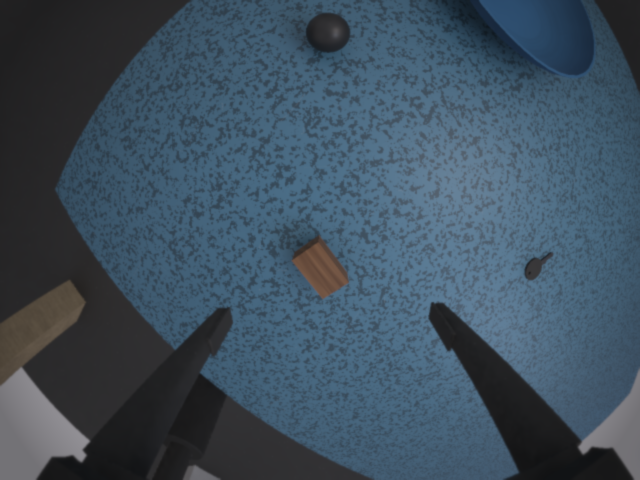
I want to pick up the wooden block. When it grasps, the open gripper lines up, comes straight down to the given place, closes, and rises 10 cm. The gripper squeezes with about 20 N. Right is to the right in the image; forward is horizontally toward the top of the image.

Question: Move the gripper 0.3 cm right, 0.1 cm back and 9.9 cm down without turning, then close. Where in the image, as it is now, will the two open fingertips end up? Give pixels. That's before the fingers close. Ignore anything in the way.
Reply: (271, 256) and (392, 252)

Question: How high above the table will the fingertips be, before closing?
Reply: 1.0 cm

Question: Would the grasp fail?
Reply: No

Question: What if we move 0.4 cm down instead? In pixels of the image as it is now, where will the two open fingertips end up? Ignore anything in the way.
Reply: (233, 311) and (427, 306)

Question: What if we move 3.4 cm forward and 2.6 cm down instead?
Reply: (239, 241) and (422, 236)
